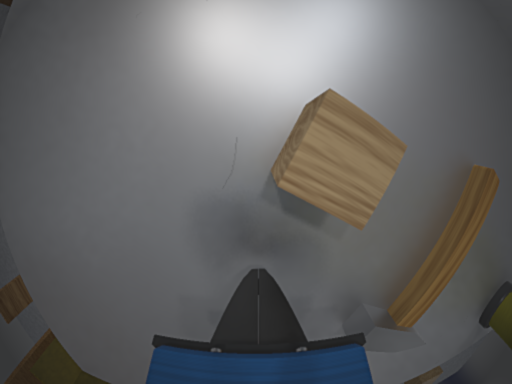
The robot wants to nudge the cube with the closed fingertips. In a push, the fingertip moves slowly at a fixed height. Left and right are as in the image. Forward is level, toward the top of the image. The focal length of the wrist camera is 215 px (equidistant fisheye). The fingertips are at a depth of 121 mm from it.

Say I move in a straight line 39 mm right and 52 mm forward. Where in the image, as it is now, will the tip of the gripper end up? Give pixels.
(333, 184)

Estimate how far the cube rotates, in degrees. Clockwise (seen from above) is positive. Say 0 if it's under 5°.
-22

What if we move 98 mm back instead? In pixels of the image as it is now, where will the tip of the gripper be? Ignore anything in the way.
(257, 358)

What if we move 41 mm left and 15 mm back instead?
(193, 286)
